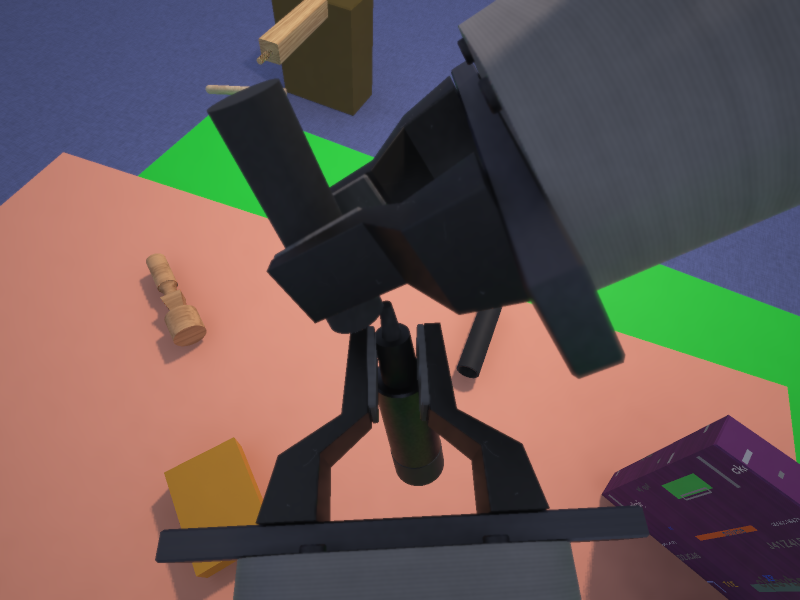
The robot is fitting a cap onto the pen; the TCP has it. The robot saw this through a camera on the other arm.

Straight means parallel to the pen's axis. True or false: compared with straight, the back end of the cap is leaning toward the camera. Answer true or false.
false
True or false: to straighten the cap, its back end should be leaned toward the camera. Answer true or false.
true
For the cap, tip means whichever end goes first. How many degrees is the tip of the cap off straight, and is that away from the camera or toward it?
2°, toward the camera
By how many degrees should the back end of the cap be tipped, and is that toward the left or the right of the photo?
10°, toward the right.
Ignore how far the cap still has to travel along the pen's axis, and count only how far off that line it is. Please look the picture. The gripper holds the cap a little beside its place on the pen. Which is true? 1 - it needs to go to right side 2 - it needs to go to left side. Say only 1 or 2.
1
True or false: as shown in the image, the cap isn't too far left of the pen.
False
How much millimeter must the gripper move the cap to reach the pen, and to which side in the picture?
7 mm to the right
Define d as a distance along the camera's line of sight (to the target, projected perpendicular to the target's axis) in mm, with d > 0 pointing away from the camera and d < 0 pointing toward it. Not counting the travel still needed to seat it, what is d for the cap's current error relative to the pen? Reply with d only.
-3
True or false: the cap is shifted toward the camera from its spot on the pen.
True
